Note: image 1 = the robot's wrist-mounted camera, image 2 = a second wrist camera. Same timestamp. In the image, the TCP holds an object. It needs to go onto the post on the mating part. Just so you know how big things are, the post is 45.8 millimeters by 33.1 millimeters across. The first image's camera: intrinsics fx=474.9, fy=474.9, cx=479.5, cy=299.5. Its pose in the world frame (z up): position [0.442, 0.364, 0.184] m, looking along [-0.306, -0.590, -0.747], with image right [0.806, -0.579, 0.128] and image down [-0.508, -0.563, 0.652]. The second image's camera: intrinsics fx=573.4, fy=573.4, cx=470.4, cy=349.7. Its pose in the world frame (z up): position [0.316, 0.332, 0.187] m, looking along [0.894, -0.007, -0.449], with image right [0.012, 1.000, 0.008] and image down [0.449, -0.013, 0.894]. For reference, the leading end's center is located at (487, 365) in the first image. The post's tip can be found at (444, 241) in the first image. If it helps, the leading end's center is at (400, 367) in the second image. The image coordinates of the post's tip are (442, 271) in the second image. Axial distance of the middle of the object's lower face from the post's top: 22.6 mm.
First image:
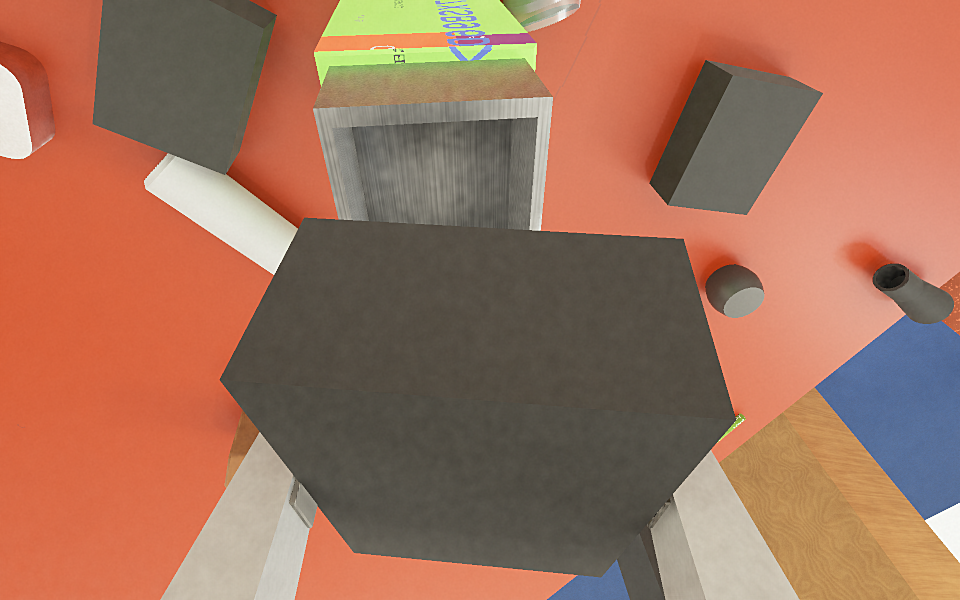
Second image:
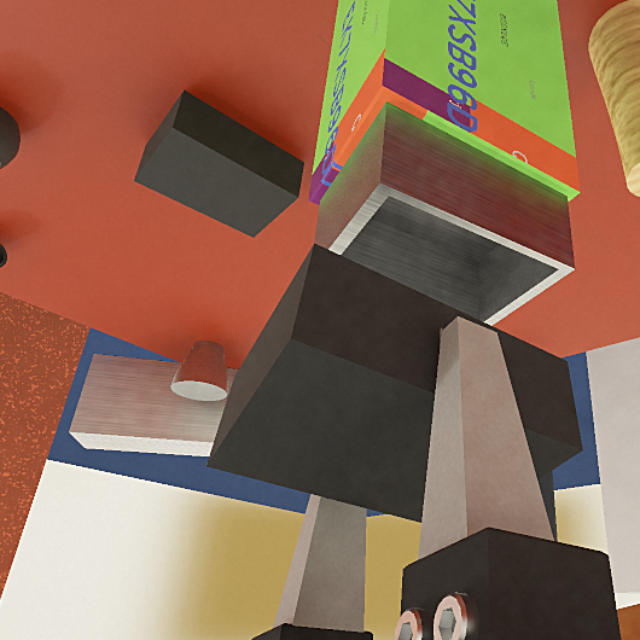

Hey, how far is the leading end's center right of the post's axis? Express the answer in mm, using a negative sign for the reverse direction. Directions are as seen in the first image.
3.5
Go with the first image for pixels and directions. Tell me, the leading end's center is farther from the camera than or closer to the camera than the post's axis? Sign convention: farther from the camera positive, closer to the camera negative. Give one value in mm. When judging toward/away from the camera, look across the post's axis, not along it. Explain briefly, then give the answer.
The first image: leading end at (487, 365), post at (444, 241)
The second image: leading end at (400, 367), post at (442, 271)
Let g be the gap along the axis, d the offset away from the first image's camera, and s the offset to the right in the first image
s ≈ 3.5 mm
In the first image it looks 18.3 mm out along the axis: 0.56 g + 0.83 d - 0.03 s = 18.3
In the second image it looks 18.7 mm out along the axis: 0.82 g - 0.25 d + 0.51 s = 18.7
Solving: g = 22.7 mm, d = 6.8 mm
Answer: 6.8
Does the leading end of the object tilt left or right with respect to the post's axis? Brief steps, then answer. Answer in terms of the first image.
Leading end at (487, 365)
20 mm back along its center line: (473, 510)
If it were straight, that would be at (512, 500)
The difference has a component of 39.5 px left
At about 8.76 px/mm, that's 39.5 / 8.76 = 4.5 mm
Its back end leans asin(4.5 / 20) = 13° that way, so its leading end points right
Answer: right
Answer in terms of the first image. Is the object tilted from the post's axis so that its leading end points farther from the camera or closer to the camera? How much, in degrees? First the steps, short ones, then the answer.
If it were straight, the object would be seen about 50° from end-on
It's seen about 57° from end-on
Its back end leans 57 - 50 = 7° farther from the camera, so its leading end points closer to the camera
Answer: 7 degrees closer
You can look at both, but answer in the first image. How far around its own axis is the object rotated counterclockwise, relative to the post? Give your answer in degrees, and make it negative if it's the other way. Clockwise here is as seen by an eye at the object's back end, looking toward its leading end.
0
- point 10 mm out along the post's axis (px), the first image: (449, 277)
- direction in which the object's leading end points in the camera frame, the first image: [0.09, -0.75, 0.66]
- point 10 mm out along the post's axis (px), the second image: (441, 312)
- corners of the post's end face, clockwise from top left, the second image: (379, 182), (575, 269), (483, 331), (309, 273)
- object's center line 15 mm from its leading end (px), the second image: (395, 433)
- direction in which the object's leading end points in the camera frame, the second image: [-0.02, -0.75, 0.66]
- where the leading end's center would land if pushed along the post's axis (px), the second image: (405, 270)
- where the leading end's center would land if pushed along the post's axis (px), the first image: (469, 270)
